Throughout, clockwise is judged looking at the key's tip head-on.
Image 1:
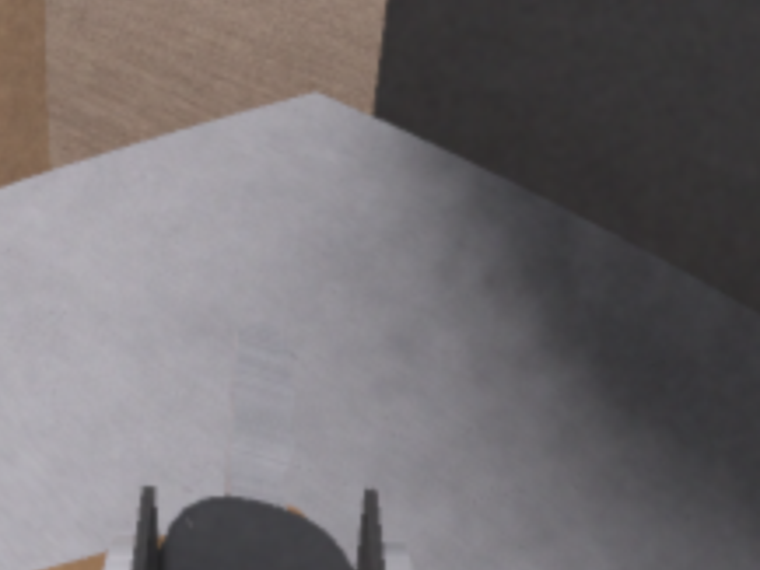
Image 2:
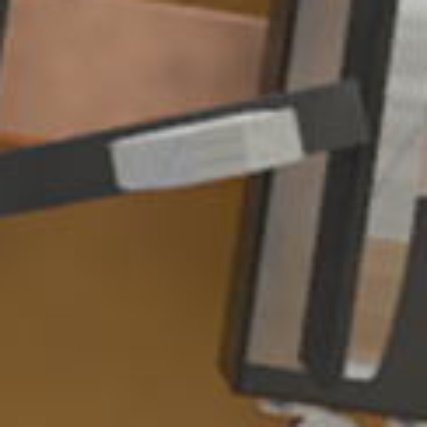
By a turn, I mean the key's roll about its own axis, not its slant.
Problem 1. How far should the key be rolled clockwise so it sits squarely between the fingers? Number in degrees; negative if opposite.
20
